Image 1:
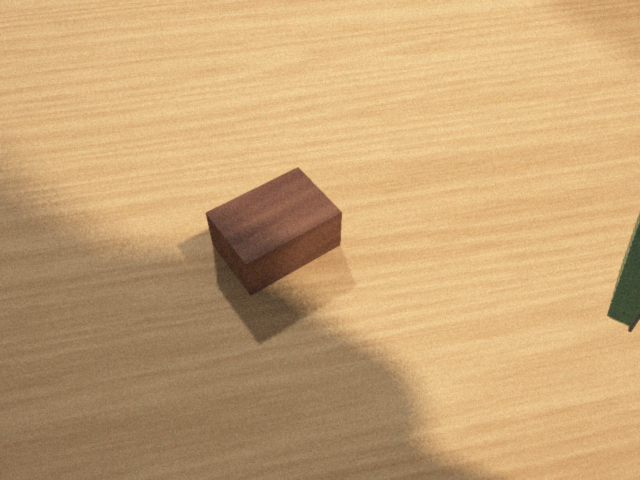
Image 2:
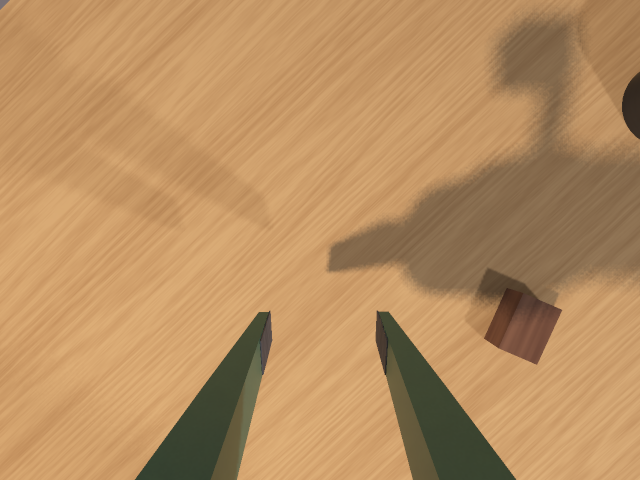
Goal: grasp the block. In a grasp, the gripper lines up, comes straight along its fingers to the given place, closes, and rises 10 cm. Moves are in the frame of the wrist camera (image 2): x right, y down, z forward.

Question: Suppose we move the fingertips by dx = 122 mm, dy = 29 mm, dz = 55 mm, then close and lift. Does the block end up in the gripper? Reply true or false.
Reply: true
